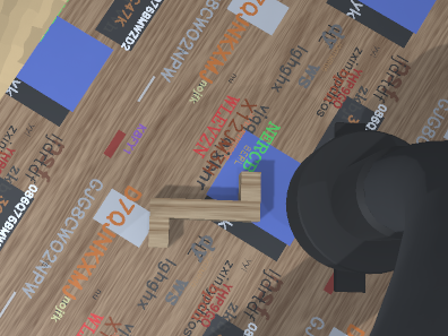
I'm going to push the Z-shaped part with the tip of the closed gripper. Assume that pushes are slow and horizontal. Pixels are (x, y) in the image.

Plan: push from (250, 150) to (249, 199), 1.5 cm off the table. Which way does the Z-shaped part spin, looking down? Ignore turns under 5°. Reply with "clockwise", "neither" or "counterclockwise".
clockwise
